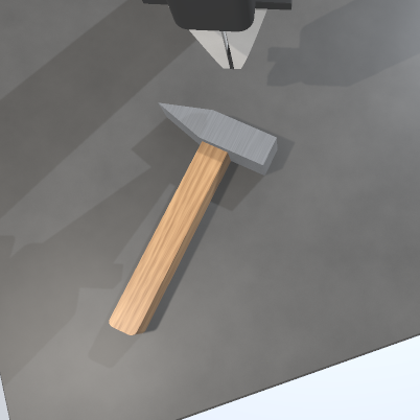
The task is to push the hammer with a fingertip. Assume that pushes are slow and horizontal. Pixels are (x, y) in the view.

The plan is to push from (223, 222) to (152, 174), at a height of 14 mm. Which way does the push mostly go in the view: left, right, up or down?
left

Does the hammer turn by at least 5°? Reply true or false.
true
